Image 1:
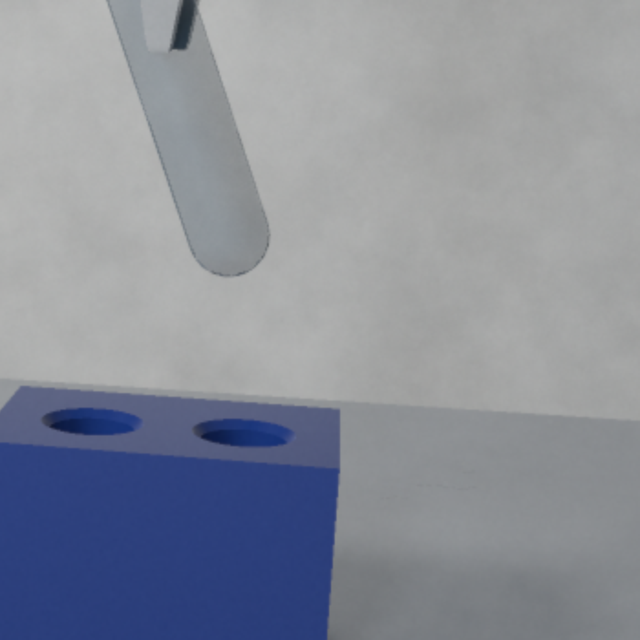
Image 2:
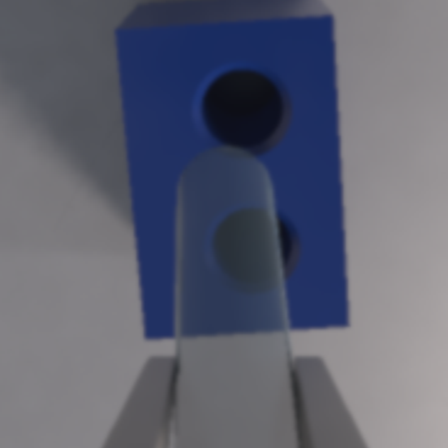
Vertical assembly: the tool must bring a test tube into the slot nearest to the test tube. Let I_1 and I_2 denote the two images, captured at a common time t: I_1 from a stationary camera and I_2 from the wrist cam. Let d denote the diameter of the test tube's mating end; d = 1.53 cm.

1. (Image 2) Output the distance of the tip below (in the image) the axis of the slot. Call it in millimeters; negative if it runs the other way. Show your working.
Tip at [223, 165], slot at [242, 110]
Gap along the axis ≈ 29.8 mm
Pushed straight in, it lands at [225, 123]
Its miss has a component of 13.1 px toward the bottom of the picture
Scale that way ≈ 4.88 px/mm
Offset = 13.1 / 4.88 = 2.7 mm
Answer: 2.7
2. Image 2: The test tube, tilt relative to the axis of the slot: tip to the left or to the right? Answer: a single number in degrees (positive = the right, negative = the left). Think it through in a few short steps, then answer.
Tip at [223, 165]
50 mm back along its center line: [236, 412]
If it were straight, that would be at [218, 285]
The difference has a component of 17.6 px to the right
At about 8.37 px/mm, that's 17.6 / 8.37 = 2.1 mm
Its back end leans asin(2.1 / 50) = 2° that way, so its tip points to the left
Answer: -2
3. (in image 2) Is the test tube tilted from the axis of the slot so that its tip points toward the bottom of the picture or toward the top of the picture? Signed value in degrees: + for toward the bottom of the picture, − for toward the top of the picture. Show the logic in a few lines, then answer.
Tip at [223, 165]
50 mm back along its center line: [236, 412]
If it were straight, that would be at [218, 285]
The difference has a component of 139.6 px toward the bottom of the picture
At about 7.72 px/mm, that's 139.6 / 7.72 = 18.1 mm
Its back end leans asin(18.1 / 50) = 21° that way, so its tip points toward the top of the picture
Answer: -21
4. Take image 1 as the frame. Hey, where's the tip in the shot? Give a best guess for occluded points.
[241, 273]
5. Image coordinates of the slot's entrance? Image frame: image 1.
[243, 432]
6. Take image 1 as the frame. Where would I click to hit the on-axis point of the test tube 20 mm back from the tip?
[207, 172]
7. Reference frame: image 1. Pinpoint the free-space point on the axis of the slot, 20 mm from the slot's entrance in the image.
[250, 329]
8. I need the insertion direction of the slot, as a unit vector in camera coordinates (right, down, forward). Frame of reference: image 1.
[-0.04, 0.97, 0.23]
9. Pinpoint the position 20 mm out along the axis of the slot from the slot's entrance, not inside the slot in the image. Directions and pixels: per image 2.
[243, 135]
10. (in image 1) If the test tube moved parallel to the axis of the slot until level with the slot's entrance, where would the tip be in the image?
[232, 426]
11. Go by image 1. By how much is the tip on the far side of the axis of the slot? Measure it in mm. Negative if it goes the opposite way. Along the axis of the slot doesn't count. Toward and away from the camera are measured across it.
3.7
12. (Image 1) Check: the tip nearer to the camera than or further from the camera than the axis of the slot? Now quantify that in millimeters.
further, 3.7 mm
